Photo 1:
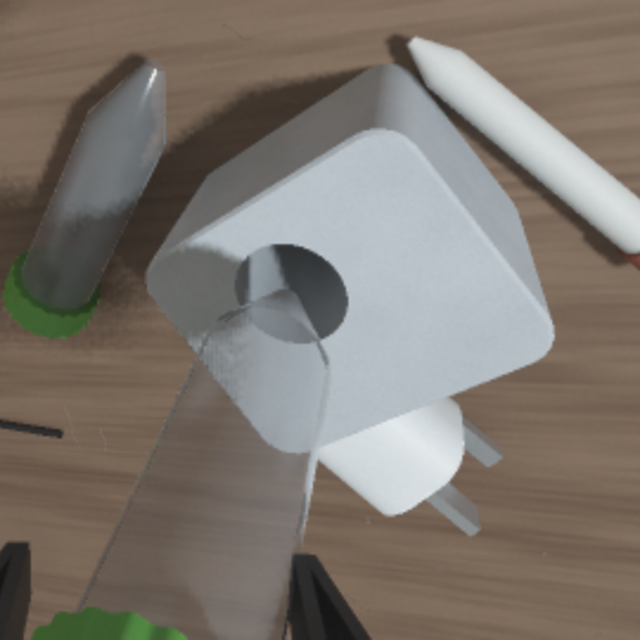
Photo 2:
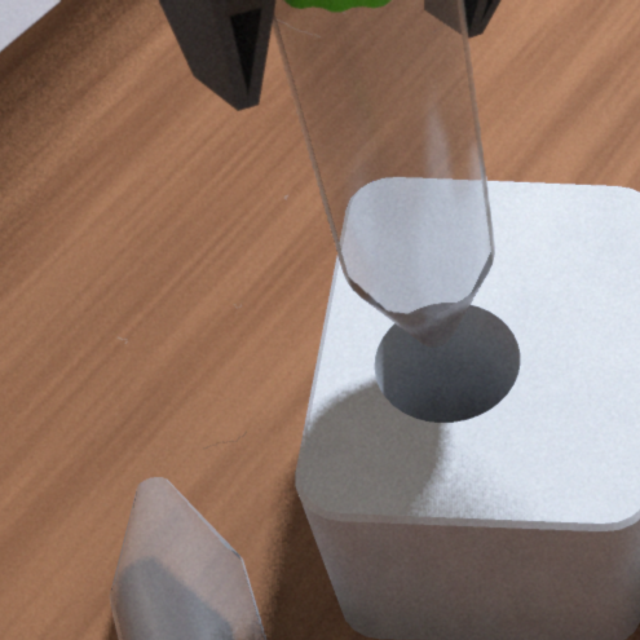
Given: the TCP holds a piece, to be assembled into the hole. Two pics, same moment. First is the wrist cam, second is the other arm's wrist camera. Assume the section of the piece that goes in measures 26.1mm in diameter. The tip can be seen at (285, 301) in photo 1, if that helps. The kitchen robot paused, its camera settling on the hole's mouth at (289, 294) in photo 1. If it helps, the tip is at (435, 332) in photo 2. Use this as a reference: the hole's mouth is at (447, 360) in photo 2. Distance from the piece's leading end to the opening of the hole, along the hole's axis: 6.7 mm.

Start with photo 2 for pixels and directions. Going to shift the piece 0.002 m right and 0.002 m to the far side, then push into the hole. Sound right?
Not yet. That move goes the wrong way. Shift the piece 0.002 m right and 0.002 m to the near side. Then slide it straight in.
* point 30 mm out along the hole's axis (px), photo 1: (266, 378)
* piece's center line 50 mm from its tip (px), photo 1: (232, 465)
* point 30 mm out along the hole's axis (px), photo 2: (433, 261)
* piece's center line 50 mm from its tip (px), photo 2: (395, 141)
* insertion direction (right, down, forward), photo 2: [-0.03, 0.56, 0.83]
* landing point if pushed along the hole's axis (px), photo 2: (438, 353)
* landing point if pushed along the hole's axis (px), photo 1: (290, 285)
